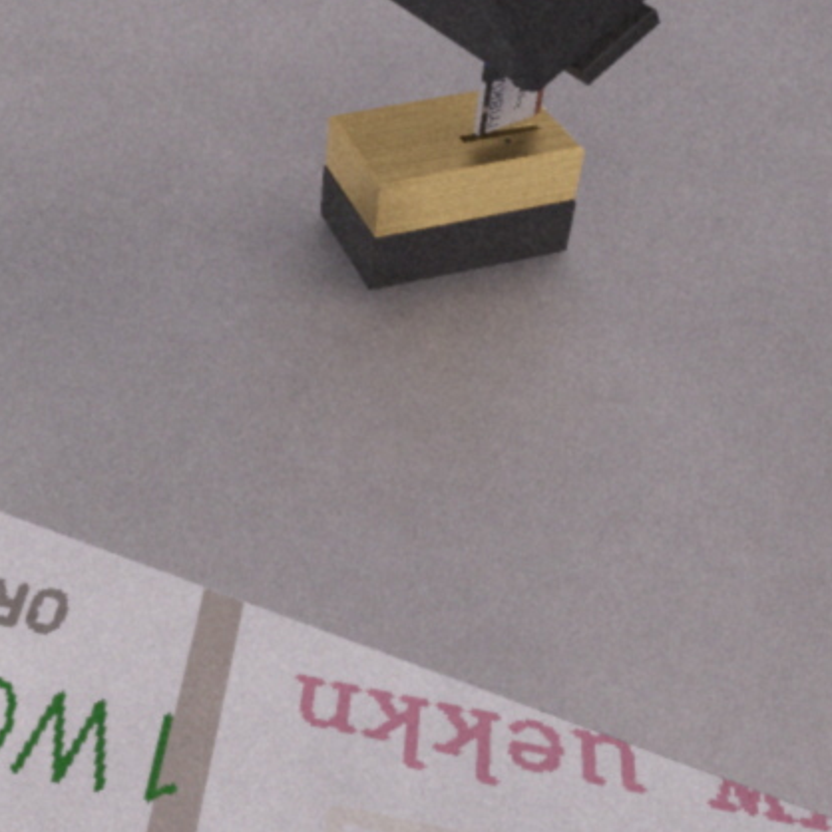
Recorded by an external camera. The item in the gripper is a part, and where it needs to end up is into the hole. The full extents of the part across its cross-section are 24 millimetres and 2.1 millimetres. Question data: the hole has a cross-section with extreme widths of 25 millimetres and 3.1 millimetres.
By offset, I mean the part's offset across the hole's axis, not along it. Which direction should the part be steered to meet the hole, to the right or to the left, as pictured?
It should be steered to the left.
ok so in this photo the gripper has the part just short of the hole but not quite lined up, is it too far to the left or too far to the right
too far to the right
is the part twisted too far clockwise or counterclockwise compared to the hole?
counterclockwise
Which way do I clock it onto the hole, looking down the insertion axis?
Clockwise
